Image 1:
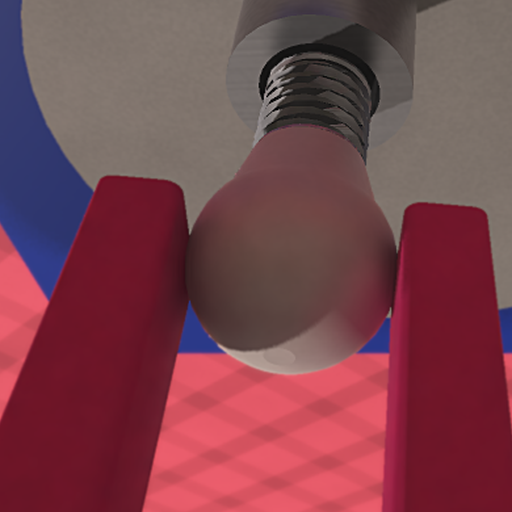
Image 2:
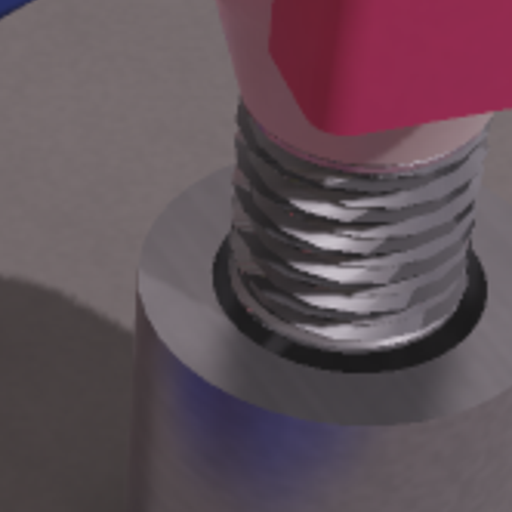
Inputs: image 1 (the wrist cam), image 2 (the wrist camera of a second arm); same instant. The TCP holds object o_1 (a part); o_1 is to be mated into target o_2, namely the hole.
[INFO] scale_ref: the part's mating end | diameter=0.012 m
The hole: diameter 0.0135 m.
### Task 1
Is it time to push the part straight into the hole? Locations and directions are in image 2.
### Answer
Yes. It's lined up and straight, so slide it straight in.
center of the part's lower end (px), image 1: (319, 91)
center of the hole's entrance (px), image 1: (319, 91)
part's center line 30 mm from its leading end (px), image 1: (285, 313)
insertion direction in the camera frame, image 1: [0.05, -0.78, 0.62]
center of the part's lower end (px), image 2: (345, 277)
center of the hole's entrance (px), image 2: (349, 280)
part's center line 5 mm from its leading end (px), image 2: (354, 199)
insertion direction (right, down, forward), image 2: [-0.01, 0.69, 0.72]
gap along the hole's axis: 0.2 mm
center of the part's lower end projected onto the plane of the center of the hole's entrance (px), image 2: (345, 280)
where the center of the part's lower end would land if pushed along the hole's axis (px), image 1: (319, 90)
